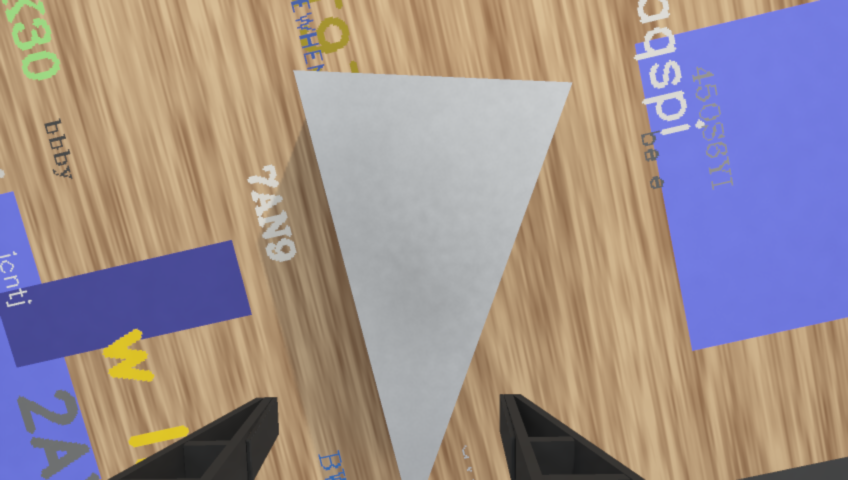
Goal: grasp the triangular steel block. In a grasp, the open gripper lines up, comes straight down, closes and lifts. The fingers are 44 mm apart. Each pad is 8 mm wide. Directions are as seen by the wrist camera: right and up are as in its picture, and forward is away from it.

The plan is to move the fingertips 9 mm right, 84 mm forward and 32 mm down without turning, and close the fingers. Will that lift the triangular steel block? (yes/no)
no
